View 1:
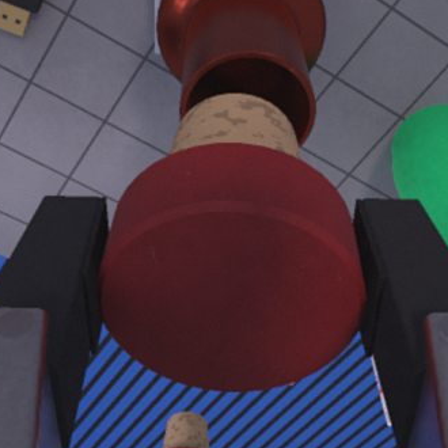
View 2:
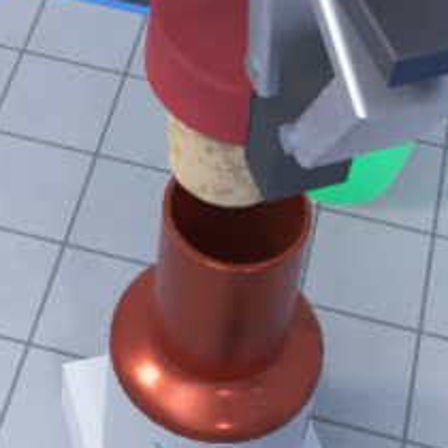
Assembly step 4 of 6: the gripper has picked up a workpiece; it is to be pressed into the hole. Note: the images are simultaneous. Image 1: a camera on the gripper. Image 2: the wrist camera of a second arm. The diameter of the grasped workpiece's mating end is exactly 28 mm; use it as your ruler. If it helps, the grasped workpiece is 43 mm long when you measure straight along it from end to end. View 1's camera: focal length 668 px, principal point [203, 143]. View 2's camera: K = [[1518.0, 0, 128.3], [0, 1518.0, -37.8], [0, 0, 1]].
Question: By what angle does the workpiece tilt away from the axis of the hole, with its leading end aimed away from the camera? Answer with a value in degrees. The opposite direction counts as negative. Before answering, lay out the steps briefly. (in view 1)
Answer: Leading end at [235, 146]
30 mm back along its center line: [231, 250]
If it were straight, that would be at [239, 245]
The difference has a component of 4.2 px away from the camera
At about 4.8 px/mm, that's 4.2 / 4.8 = 0.9 mm
Its back end leans asin(0.9 / 30) = 2° that way, so its leading end points towards the camera
Answer: -2

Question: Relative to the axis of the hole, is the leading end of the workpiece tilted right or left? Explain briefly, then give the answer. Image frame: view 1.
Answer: Leading end at [235, 146]
30 mm back along its center line: [231, 250]
If it were straight, that would be at [239, 245]
The difference has a component of 8.5 px left
At about 6.24 px/mm, that's 8.5 / 6.24 = 1.4 mm
Its back end leans asin(1.4 / 30) = 3° that way, so its leading end points right
Answer: right

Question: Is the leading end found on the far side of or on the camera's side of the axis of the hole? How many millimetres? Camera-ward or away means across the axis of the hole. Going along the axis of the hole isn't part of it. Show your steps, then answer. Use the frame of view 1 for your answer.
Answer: View 1: leading end at [235, 146], hole at [247, 114]
View 2: leading end at [227, 156], hole at [237, 207]
Let g be the gap along the axis, d the offset away from view 1's camera, and s the offset to the right in view 1
s ≈ -3.1 mm
In view 1 it looks 6.1 mm out along the axis: 0.49 g + 0.87 d + 0.02 s = 6.1
In view 2 it looks -3.5 mm across the axis (right is positive): 0.84 d - 0.54 s = -3.5
Solving: g = 23.5 mm, d = -6.2 mm
Answer: 6.2 mm to the camera's side

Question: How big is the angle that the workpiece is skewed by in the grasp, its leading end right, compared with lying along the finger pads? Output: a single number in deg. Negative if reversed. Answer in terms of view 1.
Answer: 2
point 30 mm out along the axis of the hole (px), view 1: [253, 190]
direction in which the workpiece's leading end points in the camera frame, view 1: [0.06, -0.55, 0.83]
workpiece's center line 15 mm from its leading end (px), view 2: [238, 108]
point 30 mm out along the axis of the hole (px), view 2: [252, 115]
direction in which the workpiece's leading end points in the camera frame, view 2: [-0.09, 0.70, 0.71]
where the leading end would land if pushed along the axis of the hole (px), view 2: [217, 226]
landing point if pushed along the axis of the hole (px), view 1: [232, 92]

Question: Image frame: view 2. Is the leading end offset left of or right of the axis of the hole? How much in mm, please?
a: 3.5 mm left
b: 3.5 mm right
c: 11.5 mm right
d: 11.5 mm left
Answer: a

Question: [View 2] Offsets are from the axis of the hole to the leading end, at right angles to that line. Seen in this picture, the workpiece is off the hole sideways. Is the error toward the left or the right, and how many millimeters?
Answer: Toward the left, 3.5 mm

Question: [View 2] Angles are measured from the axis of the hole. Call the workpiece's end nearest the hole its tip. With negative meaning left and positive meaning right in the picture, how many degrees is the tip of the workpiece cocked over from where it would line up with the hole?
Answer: -3°

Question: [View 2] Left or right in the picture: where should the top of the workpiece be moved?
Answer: Left
